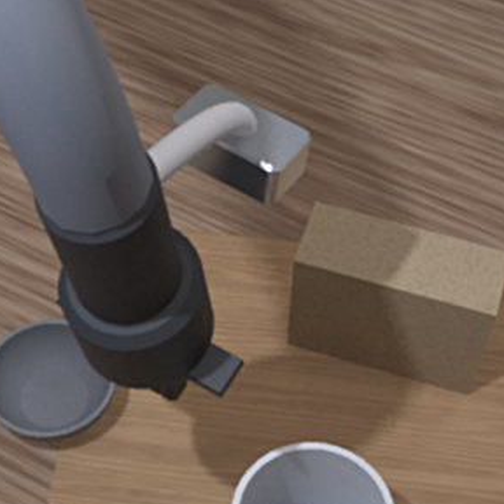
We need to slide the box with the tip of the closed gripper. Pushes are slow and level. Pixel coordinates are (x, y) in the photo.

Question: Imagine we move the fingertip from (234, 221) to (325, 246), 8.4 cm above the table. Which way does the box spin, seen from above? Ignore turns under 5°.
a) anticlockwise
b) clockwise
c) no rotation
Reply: c
